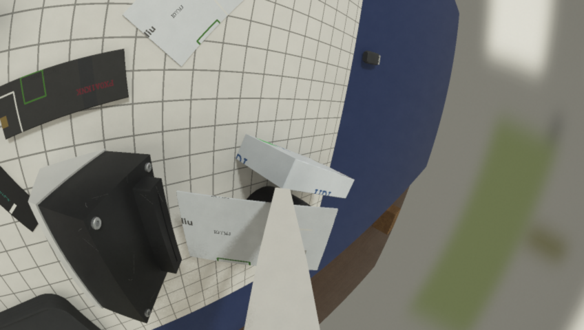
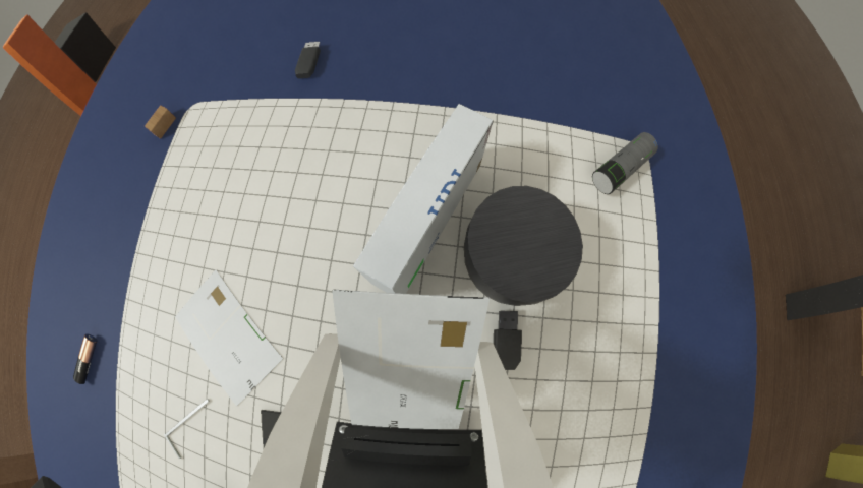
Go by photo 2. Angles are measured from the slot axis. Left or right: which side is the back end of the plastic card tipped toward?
Right
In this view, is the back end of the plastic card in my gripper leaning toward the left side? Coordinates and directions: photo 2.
No
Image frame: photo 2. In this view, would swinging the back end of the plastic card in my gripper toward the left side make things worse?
No
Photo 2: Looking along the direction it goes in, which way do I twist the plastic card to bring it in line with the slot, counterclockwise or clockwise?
Twist it 2.2° clockwise.
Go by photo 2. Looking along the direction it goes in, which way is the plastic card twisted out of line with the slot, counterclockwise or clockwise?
It's twisted 2.2° counterclockwise out of line.
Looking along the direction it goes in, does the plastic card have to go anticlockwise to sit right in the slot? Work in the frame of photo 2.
No
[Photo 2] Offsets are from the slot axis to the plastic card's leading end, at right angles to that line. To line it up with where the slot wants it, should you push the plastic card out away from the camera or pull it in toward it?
Pull in
